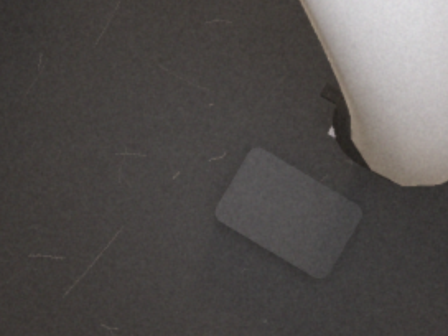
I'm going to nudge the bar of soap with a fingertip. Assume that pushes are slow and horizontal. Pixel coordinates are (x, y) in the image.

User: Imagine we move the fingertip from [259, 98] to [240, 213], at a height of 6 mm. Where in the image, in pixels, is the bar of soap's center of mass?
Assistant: [288, 212]

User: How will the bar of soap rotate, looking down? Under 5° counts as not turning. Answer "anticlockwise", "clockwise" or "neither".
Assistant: anticlockwise
